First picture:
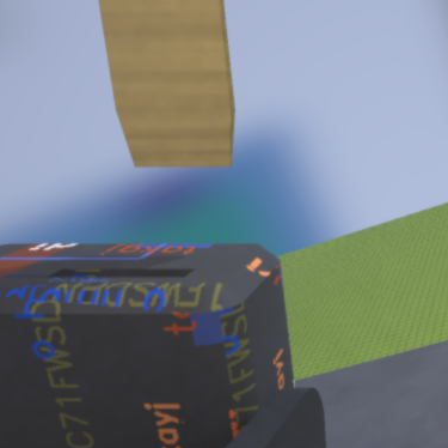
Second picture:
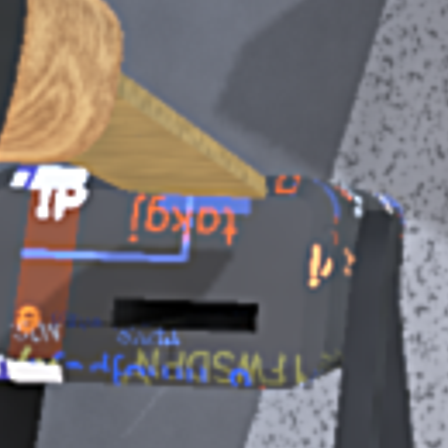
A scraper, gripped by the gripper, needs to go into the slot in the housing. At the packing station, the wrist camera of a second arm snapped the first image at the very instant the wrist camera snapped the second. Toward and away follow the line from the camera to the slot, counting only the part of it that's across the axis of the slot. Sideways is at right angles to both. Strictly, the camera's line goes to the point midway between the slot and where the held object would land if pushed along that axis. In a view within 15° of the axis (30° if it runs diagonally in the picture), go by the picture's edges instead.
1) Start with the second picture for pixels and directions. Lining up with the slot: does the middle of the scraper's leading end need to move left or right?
Left
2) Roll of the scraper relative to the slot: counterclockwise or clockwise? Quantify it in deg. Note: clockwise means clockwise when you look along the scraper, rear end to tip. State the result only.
0°
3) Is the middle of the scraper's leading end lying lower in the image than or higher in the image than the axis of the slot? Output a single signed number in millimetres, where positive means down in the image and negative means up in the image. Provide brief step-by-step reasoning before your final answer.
Tip at (208, 192), slot at (184, 315)
Gap along the axis ≈ 11.7 mm
Pushed straight in, it lands at (229, 195)
Its miss has a component of 120.7 px up in the image
Scale that way ≈ 8.67 px/mm
Offset = 120.7 / 8.67 = 13.9 mm
Answer: -13.9
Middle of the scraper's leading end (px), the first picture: (183, 166)
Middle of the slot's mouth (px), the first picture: (122, 272)
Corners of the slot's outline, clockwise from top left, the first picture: (46, 277), (62, 268), (195, 268), (184, 277)
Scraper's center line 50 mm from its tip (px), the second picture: (89, 121)
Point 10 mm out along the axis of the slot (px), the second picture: (164, 318)
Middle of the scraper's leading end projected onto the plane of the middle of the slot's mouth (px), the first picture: (196, 243)
